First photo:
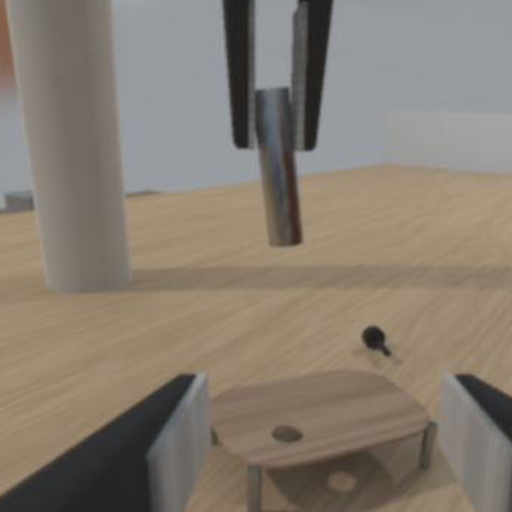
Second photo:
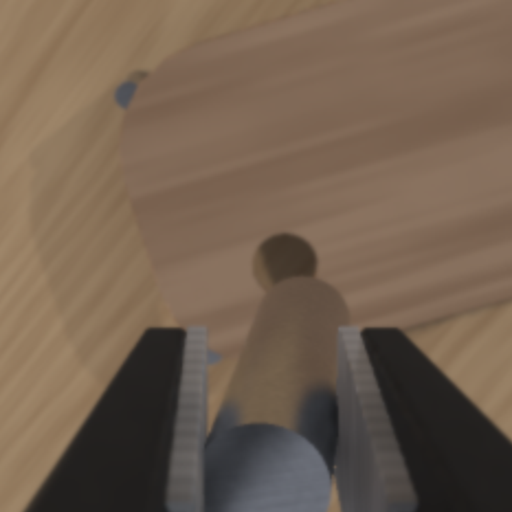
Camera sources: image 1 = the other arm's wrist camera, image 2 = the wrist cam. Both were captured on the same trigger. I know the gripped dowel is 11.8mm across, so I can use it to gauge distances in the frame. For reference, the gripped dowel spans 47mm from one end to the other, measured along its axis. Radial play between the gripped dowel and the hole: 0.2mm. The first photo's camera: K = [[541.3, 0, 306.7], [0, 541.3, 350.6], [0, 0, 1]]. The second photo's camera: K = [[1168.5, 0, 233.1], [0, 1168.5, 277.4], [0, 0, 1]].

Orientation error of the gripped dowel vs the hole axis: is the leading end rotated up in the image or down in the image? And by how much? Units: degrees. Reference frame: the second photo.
down, 1 degree

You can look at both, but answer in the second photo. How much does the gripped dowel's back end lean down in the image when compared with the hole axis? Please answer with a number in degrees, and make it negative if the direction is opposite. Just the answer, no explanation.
-1

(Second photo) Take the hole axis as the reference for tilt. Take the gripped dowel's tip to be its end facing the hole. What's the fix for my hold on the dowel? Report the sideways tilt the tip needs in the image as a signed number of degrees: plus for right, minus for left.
-8°

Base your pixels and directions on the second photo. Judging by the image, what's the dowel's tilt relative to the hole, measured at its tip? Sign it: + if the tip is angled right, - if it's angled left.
8°

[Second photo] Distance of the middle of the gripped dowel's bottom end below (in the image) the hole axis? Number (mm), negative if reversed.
-11.4
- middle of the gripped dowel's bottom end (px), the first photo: (286, 242)
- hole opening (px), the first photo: (287, 433)
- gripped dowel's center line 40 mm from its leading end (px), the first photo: (272, 115)
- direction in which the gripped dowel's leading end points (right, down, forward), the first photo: [0.09, 0.91, 0.41]
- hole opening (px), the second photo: (285, 265)
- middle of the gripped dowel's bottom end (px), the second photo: (303, 322)
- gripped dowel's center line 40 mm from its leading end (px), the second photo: (270, 452)
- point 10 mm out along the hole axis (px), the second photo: (287, 280)
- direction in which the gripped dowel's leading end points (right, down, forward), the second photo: [0.13, -0.26, 0.96]
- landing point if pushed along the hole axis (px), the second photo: (281, 204)
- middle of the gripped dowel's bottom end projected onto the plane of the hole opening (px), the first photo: (281, 418)
